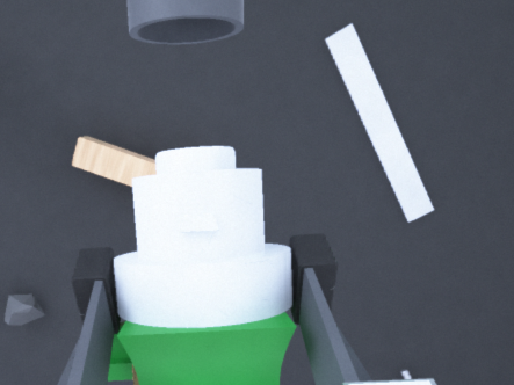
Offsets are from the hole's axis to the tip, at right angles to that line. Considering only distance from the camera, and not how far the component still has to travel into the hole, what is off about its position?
It is too far from the camera
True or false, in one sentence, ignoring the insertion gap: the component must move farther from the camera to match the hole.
False, it must not move farther from the camera.
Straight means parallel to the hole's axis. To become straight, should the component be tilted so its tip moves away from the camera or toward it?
It should be tilted so its tip moves toward the camera.
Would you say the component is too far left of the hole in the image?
No
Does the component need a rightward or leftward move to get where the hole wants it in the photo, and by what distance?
Leftward, 1.1 mm
